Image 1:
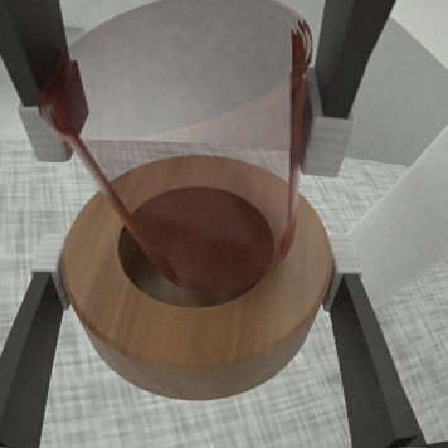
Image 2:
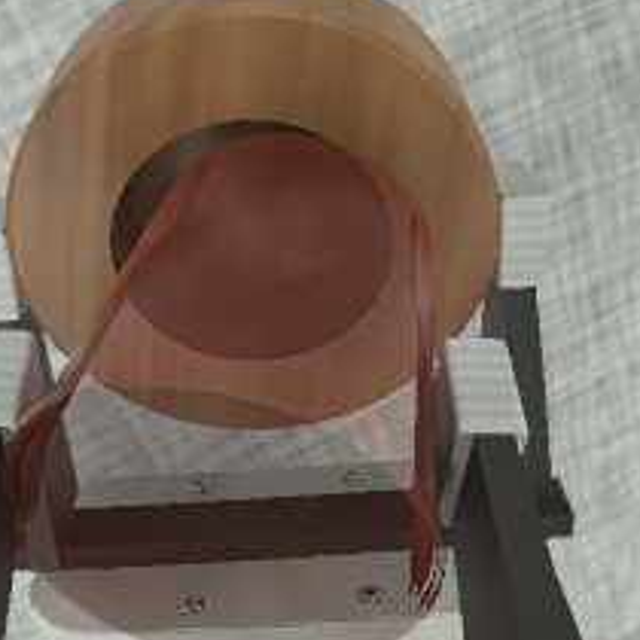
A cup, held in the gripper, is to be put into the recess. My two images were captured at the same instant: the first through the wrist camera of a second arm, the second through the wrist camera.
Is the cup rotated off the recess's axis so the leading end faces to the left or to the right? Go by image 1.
Right
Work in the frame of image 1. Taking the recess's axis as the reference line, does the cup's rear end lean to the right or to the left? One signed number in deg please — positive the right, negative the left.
-11
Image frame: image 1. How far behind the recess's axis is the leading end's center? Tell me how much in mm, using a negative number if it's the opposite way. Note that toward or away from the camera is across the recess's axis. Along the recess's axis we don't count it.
+2
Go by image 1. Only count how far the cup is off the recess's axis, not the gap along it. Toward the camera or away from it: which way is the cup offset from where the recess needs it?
Away
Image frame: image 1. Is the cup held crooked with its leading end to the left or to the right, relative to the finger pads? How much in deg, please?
Right, 11°
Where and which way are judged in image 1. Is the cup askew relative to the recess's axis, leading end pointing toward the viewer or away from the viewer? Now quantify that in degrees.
Away, 4°
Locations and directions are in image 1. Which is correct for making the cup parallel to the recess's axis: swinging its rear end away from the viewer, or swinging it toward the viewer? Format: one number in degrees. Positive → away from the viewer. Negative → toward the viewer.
+4
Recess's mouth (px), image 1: (195, 239)
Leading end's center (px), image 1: (219, 225)
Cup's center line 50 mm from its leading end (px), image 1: (177, 79)
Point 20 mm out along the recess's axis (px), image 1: (193, 190)
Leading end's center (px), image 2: (294, 253)
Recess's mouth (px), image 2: (251, 249)
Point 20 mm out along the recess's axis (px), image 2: (250, 321)
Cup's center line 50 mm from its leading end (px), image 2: (227, 498)
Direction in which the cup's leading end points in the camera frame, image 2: [0.18, -0.69, 0.70]
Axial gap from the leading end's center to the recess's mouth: 5 mm
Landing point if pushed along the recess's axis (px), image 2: (294, 238)
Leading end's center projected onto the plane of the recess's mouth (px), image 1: (219, 235)
